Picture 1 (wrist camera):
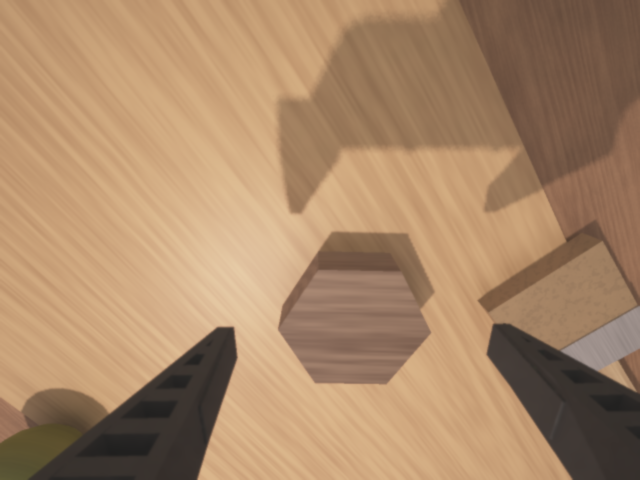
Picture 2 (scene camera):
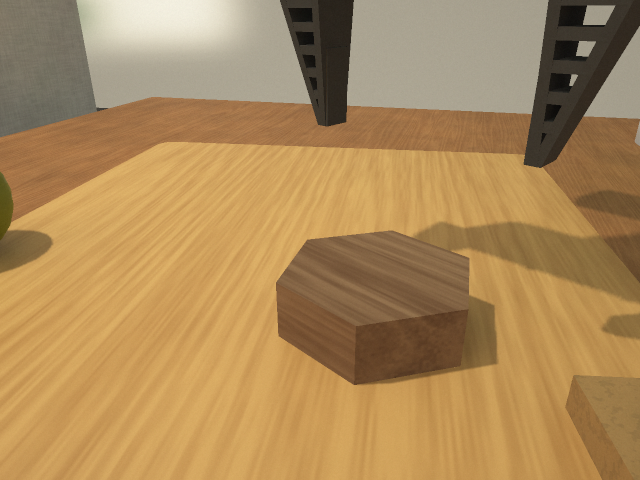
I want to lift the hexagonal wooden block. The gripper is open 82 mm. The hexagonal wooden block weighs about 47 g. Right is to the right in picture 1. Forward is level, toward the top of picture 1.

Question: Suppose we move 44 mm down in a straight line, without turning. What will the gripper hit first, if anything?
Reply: Nothing
